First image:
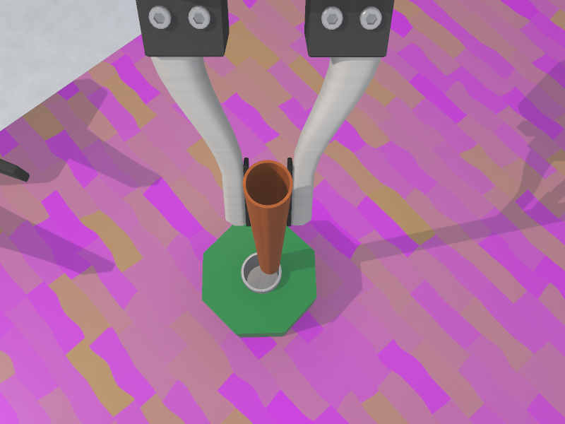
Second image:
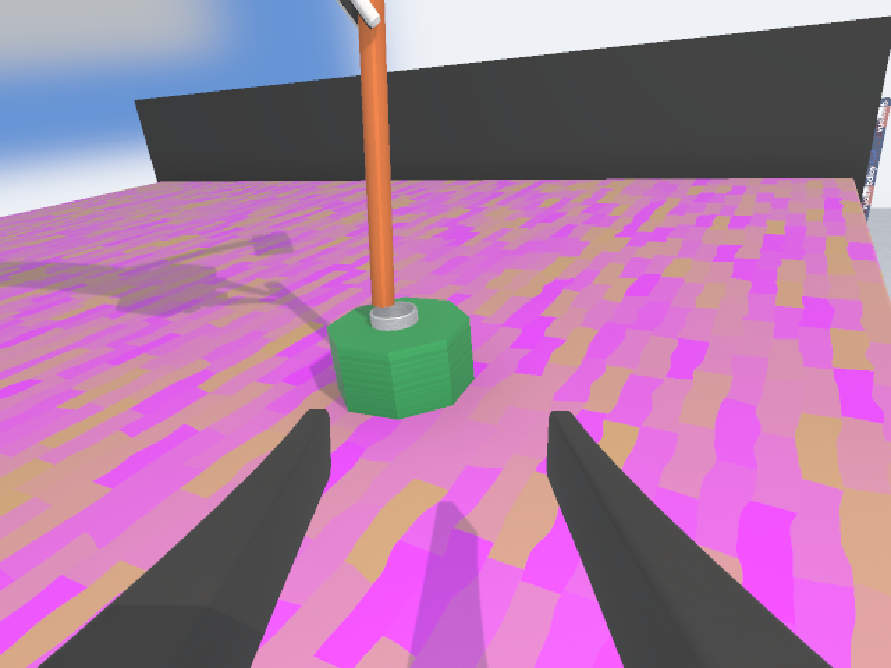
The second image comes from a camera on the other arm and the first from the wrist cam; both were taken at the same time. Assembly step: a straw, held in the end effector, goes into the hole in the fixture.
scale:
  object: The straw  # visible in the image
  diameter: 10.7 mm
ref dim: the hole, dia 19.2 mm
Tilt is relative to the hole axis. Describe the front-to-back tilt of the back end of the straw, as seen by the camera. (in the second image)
Leaning away from the camera
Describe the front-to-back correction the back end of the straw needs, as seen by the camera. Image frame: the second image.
Leaning toward the camera
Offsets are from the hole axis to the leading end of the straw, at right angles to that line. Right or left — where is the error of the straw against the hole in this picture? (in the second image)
Left
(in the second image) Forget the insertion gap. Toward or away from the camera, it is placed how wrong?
Too far away from the camera
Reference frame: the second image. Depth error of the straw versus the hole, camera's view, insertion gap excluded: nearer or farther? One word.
farther
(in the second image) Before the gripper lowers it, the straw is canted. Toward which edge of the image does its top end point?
Right
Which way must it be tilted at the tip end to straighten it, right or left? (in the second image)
right
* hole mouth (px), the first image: x=261, y=271
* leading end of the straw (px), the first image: x=269, y=264
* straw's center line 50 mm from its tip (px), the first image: x=269, y=251
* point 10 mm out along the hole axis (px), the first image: x=260, y=267
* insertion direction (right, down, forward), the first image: [-0.01, 0.31, 0.95]
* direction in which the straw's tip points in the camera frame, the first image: [-0.02, 0.22, 0.98]
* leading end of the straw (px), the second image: x=383, y=303
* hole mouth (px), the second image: x=393, y=309
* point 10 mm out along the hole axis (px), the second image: x=390, y=289
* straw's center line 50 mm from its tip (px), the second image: x=378, y=194
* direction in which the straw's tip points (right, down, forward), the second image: [0.00, 0.93, 0.37]
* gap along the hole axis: 2.2 mm
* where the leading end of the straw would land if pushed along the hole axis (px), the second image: x=384, y=308
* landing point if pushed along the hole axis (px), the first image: x=269, y=265
